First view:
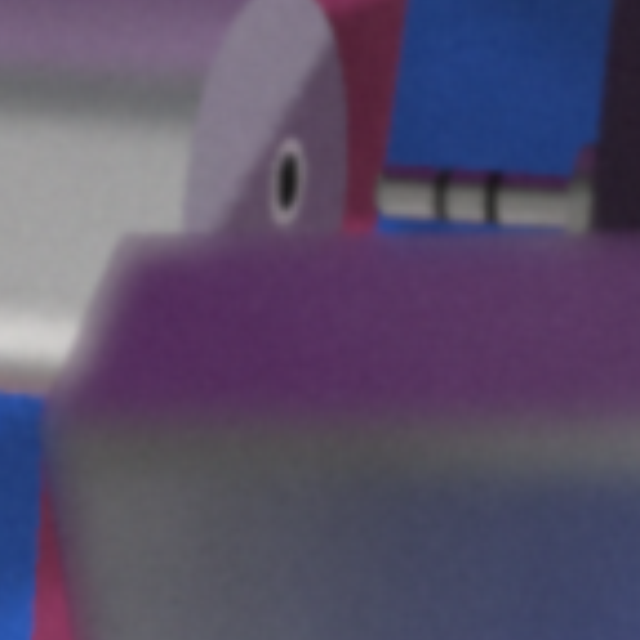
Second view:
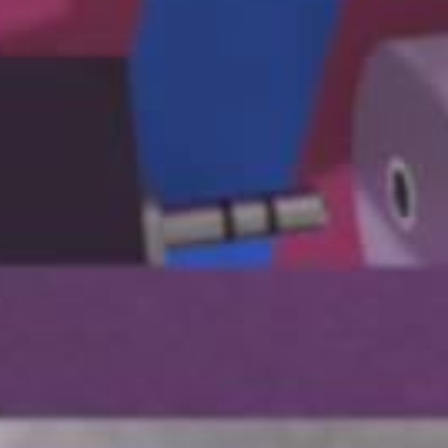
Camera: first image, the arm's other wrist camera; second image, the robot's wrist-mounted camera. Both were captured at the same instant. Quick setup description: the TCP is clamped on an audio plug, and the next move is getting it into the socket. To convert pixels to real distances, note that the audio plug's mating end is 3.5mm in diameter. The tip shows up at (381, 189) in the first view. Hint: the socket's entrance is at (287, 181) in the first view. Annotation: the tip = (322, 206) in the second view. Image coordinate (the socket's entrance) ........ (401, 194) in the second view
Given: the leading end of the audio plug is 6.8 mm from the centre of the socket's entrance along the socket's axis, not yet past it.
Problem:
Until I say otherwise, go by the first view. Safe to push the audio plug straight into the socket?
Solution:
Yes. It's lined up and straight, so guide it straight in.
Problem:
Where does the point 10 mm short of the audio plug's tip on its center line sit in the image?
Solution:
(524, 199)
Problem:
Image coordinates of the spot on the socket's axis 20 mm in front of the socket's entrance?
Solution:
(571, 201)
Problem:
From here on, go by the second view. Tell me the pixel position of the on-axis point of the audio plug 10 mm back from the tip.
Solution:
(201, 223)
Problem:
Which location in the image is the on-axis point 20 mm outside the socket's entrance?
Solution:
(161, 226)
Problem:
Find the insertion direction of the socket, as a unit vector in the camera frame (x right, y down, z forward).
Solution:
[0.98, -0.11, 0.15]
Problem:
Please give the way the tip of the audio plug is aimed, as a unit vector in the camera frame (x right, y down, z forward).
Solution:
[0.98, -0.11, 0.15]
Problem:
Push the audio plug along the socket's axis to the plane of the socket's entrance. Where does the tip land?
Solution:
(402, 195)
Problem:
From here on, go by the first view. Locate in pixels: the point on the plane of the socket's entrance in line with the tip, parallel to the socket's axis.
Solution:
(286, 182)
